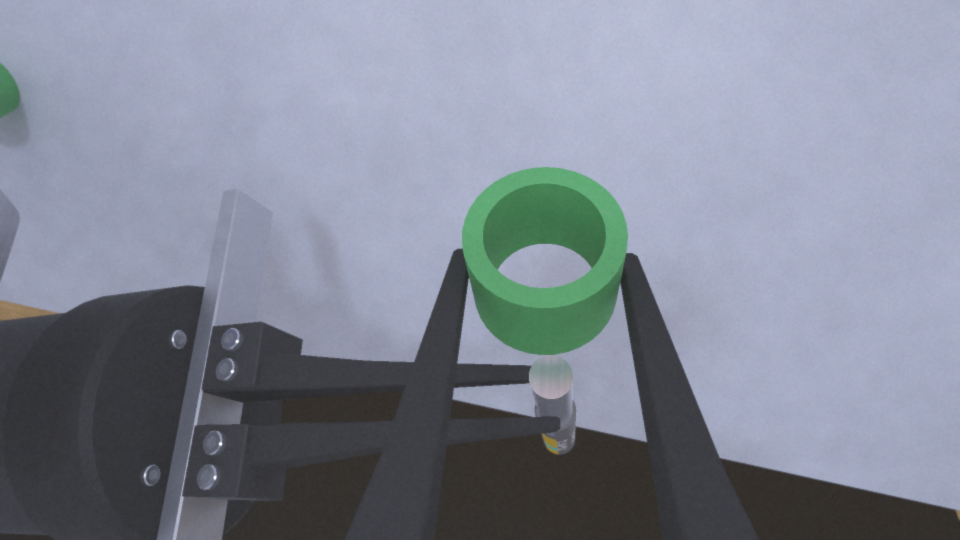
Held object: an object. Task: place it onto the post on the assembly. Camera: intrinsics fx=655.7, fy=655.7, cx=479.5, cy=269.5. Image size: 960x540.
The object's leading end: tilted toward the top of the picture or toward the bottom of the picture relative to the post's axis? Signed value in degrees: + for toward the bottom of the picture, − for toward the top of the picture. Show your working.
Leading end at (544,289)
10 mm back along its center line: (544,262)
If it were straight, that would be at (542,269)
The difference has a component of 7.5 px toward the top of the picture
At about 5.51 px/mm, that's 7.5 / 5.51 = 1.4 mm
Its rear end leans asin(1.4 / 10) = 8° that way, so its leading end points toward the bottom of the picture
Final answer: 8
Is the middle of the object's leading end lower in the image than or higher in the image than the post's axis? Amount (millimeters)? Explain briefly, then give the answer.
Leading end at (544,289), post at (550,376)
Gap along the axis ≈ 8.1 mm
Pushed straight on, it lands at (546,302)
Its miss has a component of 74.3 px toward the top of the picture
Scale that way ≈ 5.11 px/mm
Offset = 74.3 / 5.11 = 14.5 mm
Final answer: higher, 14.5 mm
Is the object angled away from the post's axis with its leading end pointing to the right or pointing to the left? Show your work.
Leading end at (544,289)
10 mm back along its center line: (544,262)
If it were straight, that would be at (542,269)
The difference has a component of 1.9 px to the right
At about 5.94 px/mm, that's 1.9 / 5.94 = 0.3 mm
Its rear end leans asin(0.3 / 10) = 2° that way, so its leading end points to the left
Final answer: left
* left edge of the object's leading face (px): (474,290)
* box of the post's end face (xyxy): [528, 355, 573, 398]
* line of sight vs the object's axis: 27°
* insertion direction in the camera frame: [0.13, 0.35, 0.93]
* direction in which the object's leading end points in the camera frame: [0.09, 0.48, 0.87]
